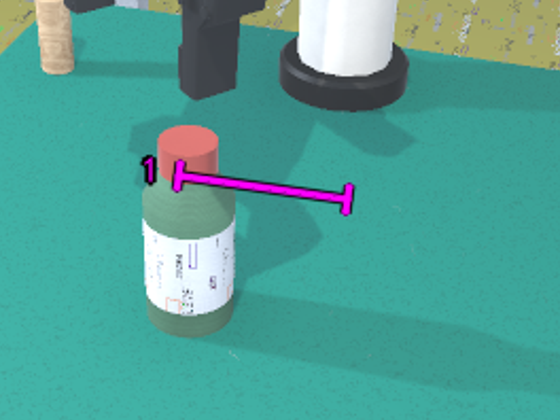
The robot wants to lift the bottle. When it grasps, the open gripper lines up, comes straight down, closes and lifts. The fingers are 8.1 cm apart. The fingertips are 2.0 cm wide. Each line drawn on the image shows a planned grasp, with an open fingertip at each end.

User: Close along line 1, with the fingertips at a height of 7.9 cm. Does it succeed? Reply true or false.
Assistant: false
